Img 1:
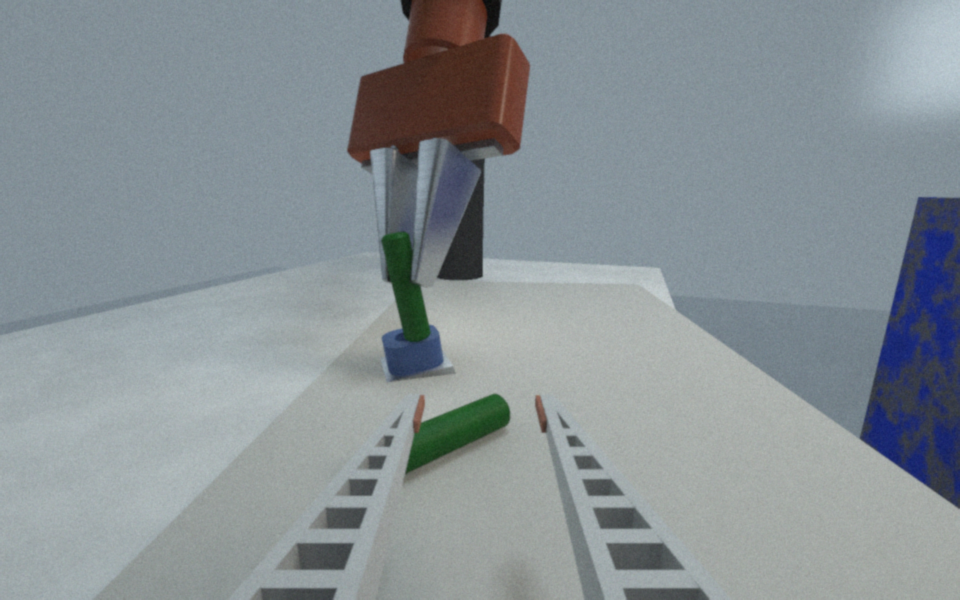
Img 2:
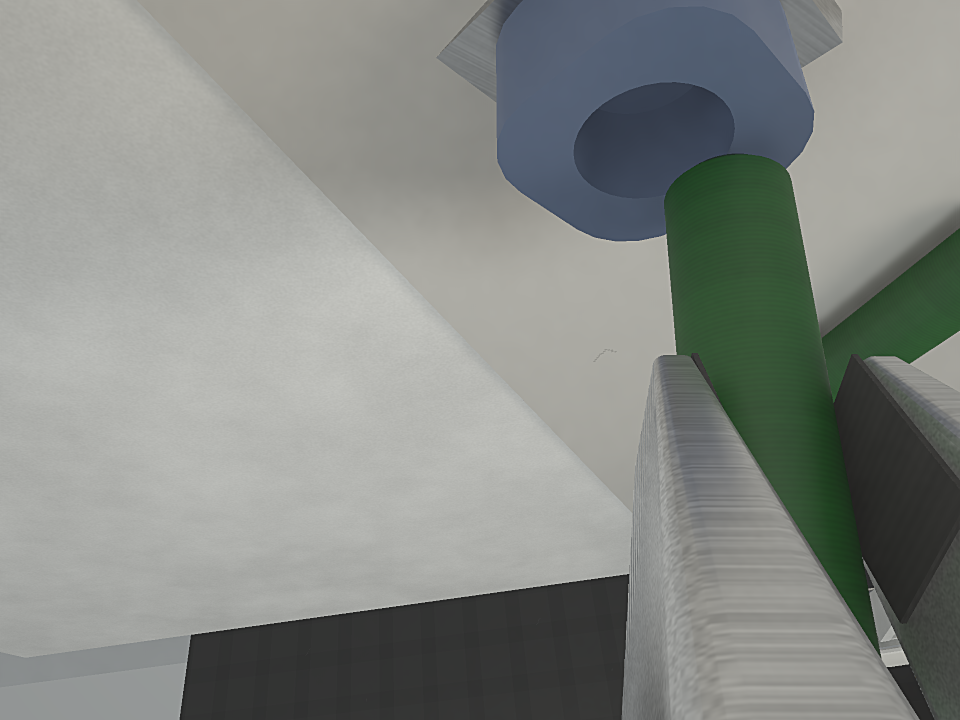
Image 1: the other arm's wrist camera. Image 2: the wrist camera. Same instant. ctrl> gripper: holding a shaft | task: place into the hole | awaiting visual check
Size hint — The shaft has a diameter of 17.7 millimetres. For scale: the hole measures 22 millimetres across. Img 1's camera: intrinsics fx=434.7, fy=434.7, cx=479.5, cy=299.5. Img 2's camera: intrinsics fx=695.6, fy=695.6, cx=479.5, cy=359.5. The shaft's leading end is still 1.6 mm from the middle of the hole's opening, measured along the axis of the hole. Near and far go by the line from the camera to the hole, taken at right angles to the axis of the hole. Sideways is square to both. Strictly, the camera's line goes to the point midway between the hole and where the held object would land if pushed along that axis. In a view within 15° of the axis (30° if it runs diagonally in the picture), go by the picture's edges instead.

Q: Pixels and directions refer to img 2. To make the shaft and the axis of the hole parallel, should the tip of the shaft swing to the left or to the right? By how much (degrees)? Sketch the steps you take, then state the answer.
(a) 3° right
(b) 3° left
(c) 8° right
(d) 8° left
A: Tip at [724, 186]
30 mm back along its center line: [749, 370]
If it were straight, that would be at [761, 367]
The difference has a component of 12.5 px to the left
At about 8.38 px/mm, that's 12.5 / 8.38 = 1.5 mm
Its tail end leans asin(1.5 / 30) = 3° that way, so its tip points to the right
=> b
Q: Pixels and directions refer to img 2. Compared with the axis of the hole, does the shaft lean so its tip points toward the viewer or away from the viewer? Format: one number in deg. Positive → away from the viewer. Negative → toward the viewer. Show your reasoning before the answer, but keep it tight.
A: Tip at [724, 186]
30 mm back along its center line: [749, 370]
If it were straight, that would be at [761, 367]
The difference has a component of 0.9 px away from the viewer
At about 3.3 px/mm, that's 0.9 / 3.3 = 0.3 mm
Its tail end leans asin(0.3 / 30) = 1° that way, so its tip points toward the viewer
=> -1
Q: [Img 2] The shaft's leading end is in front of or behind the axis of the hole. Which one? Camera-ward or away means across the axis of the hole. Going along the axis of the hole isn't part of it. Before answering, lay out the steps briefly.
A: Img 2: tip at [724, 186], hole at [652, 146]
Img 1: tip at [418, 338], hole at [410, 335]
Let g be the gap along the axis, d the offset away from img 2's camera, and s the offset to the right in img 2
s ≈ 8.8 mm
In img 2 it looks 7.8 mm out along the axis: 0.73 g + 0.68 d - 0.04 s = 7.8
In img 1 it looks -2.7 mm out along the axis: 0.94 g - 0.31 d - 0.12 s = -2.7
Solving: g = 1.6 mm, d = 10.2 mm
=> Behind
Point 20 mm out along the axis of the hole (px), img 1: [405, 307]
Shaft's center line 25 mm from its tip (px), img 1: [410, 302]
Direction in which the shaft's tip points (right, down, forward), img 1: [0.17, 0.94, 0.28]
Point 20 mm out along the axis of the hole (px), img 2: [669, 263]
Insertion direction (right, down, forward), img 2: [0.01, -0.89, 0.46]
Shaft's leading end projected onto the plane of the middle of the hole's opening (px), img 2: [723, 177]
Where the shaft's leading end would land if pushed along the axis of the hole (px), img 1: [418, 340]
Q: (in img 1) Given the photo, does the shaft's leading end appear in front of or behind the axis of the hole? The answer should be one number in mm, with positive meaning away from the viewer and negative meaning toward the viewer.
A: -12.6
